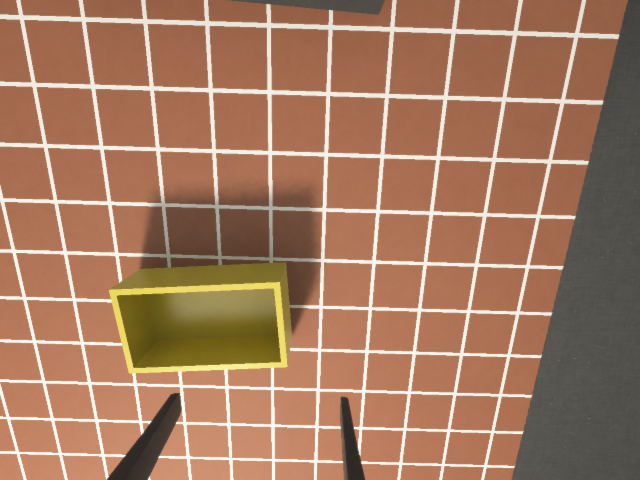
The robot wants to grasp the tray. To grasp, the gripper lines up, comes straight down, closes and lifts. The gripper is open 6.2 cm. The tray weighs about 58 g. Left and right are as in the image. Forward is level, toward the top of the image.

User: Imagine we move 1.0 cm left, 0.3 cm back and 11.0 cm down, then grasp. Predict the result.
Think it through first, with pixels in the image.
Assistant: Open fingertips: (230, 290) and (317, 292)
Their height above the table: 1.2 cm
Way in: clear.
The fingers overlap it by 2.5 cm from their tips.
Width at the pads: 0.4 cm
Once gripped, the pads press on it head-on.
Weight: about 58 g
Center of mass: (212, 312), 5.4 cm horizontally from the middle of where it's gripped
The pads can hold that.
Answer: It's held firmly, and lifts cleanly.

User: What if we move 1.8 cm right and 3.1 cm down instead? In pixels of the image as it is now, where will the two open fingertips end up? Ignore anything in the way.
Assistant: (244, 353) and (373, 356)

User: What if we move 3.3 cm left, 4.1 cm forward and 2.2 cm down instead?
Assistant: (112, 280) and (259, 284)

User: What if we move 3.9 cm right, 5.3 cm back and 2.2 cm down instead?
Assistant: (288, 458) and (414, 460)

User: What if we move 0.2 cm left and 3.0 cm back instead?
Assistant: (185, 462) and (335, 465)

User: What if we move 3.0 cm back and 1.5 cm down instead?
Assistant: (201, 431) and (337, 434)

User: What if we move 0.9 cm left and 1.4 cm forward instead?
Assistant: (153, 370) and (317, 374)
